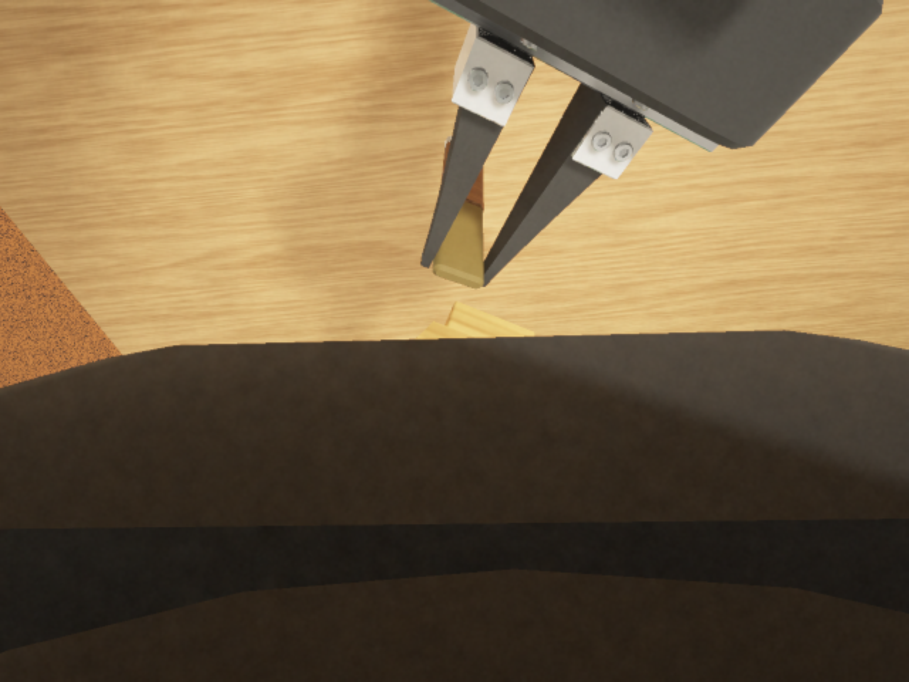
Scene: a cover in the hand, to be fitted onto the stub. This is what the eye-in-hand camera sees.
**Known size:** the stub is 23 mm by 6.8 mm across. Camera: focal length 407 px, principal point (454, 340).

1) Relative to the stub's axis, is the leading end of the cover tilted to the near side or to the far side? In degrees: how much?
far side, 5°
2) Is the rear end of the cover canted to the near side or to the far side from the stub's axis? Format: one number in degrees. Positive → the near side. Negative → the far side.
5
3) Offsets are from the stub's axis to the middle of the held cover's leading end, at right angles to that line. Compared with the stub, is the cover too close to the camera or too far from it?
Too far
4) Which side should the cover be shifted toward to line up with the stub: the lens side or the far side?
the lens side
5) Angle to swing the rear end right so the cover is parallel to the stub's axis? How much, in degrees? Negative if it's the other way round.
10
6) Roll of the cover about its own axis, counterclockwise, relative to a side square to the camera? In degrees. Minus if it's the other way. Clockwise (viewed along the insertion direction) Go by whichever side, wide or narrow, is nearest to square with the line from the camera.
-12
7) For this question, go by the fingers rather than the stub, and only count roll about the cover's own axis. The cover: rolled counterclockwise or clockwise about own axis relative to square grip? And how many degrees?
clockwise, 20°
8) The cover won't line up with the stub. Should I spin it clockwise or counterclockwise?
Spin it 5° clockwise.
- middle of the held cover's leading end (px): (488, 330)
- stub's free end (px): (458, 279)
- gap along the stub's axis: 26 mm
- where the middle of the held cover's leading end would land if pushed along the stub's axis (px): (487, 284)
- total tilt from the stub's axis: 11°
